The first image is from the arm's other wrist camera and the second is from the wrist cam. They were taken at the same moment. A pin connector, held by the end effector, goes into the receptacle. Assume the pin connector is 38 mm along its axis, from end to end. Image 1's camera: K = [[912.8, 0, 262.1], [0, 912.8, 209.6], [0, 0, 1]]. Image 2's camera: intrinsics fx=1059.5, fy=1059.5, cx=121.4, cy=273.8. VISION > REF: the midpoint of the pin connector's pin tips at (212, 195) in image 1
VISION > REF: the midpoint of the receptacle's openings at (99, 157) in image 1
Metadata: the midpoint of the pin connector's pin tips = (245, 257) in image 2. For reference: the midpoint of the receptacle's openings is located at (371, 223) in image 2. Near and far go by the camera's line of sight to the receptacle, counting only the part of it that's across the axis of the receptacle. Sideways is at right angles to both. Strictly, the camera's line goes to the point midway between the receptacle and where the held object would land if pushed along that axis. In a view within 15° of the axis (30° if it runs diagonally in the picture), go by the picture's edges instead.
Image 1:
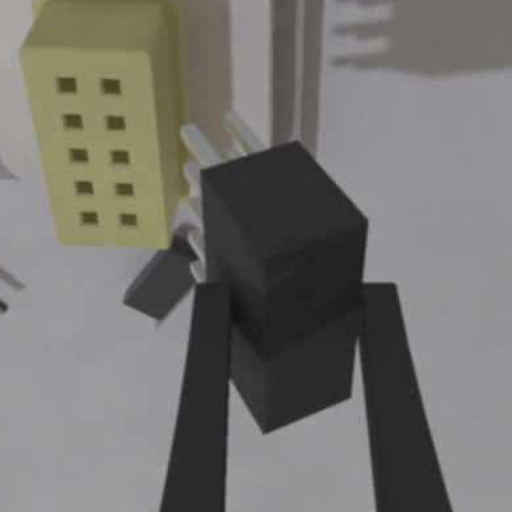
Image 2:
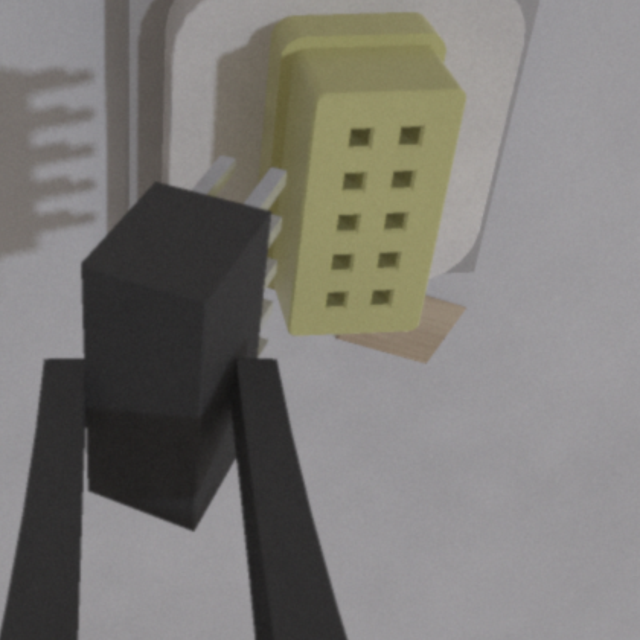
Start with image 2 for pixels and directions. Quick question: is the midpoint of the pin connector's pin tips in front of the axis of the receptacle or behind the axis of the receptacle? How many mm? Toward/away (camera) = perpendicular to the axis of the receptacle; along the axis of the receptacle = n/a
9.1 mm in front
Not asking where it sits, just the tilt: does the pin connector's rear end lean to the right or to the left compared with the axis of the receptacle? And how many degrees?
28° left
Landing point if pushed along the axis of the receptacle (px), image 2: (236, 226)
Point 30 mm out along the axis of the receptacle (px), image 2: (425, 339)
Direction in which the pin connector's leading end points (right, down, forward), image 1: [-0.45, -0.59, 0.67]
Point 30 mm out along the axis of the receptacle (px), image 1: (63, 268)
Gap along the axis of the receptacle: 9.1 mm
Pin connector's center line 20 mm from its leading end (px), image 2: (194, 330)
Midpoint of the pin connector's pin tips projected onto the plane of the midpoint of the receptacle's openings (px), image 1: (217, 164)
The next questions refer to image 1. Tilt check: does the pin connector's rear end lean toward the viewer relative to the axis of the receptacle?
Yes
